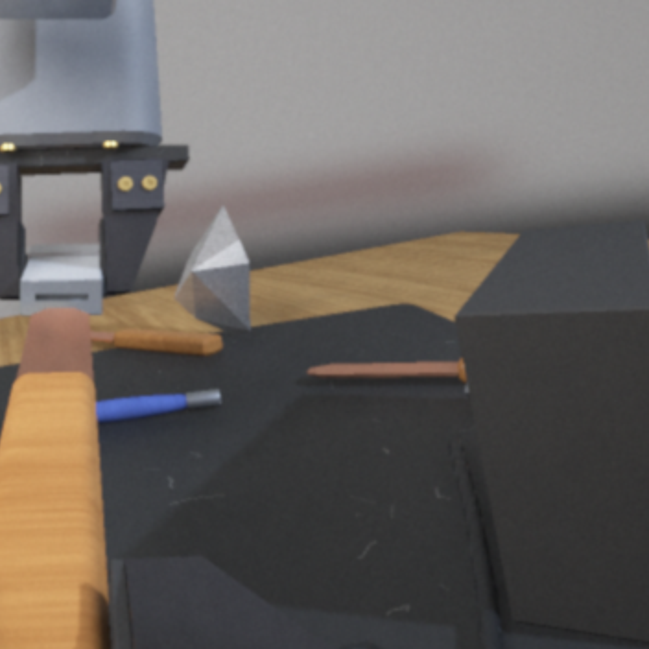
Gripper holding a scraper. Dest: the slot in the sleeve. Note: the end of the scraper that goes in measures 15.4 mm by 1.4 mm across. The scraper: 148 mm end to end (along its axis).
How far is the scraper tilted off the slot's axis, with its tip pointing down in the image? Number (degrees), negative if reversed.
0

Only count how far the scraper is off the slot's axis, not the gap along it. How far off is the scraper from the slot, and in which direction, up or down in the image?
1.8 mm up

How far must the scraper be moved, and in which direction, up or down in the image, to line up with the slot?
1.8 mm down

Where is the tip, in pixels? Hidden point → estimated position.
(60, 309)

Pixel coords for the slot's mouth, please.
(61, 297)

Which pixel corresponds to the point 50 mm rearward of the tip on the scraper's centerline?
(55, 369)

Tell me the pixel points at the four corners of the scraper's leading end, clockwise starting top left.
(47, 308), (74, 307), (74, 310), (47, 310)

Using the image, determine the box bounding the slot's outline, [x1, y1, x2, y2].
[34, 293, 88, 301]

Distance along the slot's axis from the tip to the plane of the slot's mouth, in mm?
Hard to tell when looking along the axis: probably 9 to 34 mm. A side view would settle it.

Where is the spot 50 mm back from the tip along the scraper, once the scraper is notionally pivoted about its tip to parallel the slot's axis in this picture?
(54, 367)

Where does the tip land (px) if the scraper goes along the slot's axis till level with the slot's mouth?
(62, 291)
